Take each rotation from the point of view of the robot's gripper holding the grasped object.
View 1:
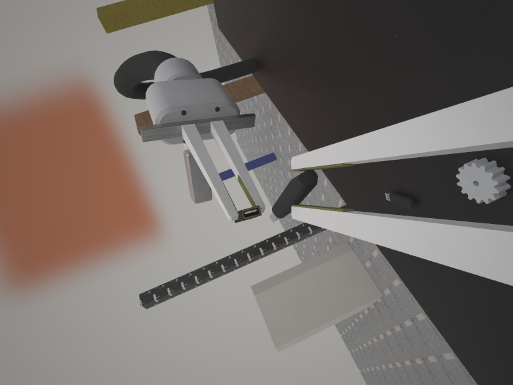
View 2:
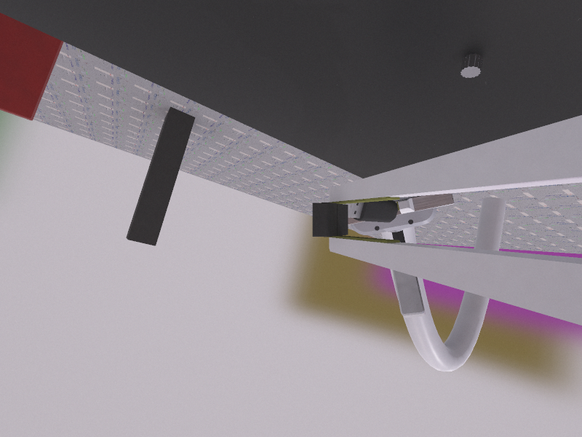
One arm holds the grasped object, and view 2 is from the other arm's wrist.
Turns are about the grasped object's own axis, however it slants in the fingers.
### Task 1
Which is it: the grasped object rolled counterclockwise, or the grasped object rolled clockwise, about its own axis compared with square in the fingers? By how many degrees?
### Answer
counterclockwise, 30.6 deg

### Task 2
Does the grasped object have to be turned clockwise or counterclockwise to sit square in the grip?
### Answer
clockwise
